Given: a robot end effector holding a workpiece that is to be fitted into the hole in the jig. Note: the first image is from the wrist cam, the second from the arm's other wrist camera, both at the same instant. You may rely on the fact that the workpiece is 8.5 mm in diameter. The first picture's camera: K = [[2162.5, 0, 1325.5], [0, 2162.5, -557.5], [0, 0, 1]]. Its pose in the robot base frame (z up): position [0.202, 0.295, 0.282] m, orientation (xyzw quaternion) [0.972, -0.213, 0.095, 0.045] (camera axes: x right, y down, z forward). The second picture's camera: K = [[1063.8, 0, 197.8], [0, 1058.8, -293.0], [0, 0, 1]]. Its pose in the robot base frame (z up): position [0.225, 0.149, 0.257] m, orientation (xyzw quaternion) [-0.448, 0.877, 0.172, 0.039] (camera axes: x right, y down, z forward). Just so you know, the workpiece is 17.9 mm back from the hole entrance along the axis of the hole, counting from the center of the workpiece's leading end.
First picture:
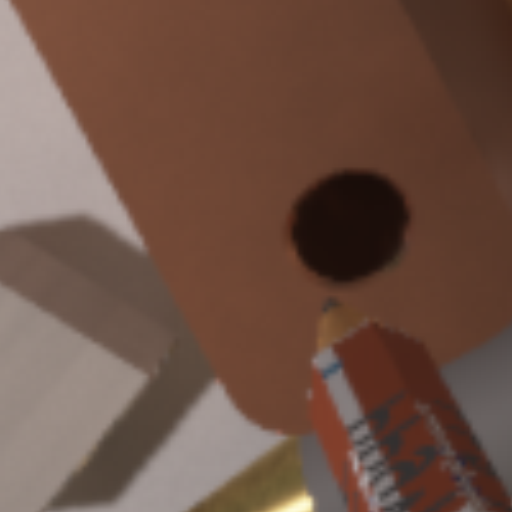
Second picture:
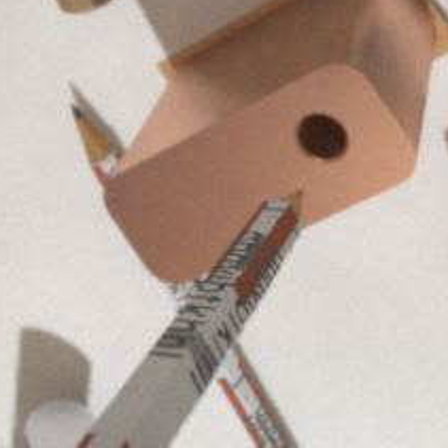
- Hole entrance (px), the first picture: (350,229)
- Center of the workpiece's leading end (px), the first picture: (330,303)
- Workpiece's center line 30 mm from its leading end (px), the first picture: (404,455)
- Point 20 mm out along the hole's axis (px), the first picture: (317,318)
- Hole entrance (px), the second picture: (321,138)
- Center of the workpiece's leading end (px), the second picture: (300,192)
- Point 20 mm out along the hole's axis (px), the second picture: (300,203)
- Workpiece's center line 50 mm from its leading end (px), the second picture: (213,319)
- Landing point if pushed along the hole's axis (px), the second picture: (319,135)
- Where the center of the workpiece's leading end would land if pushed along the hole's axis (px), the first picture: (358,225)

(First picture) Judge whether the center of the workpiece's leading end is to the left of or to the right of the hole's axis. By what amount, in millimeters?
Right, 0.5 mm

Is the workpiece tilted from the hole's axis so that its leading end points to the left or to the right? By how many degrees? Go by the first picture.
Left, 15.3°
